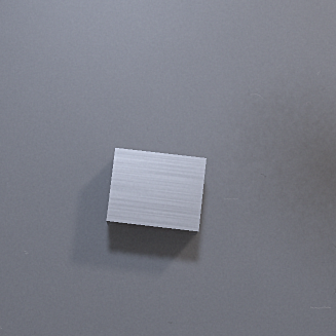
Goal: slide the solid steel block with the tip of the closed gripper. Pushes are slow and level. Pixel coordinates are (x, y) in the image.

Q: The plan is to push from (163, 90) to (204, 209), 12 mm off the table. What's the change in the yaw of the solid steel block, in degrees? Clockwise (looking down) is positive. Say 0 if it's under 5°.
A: 51
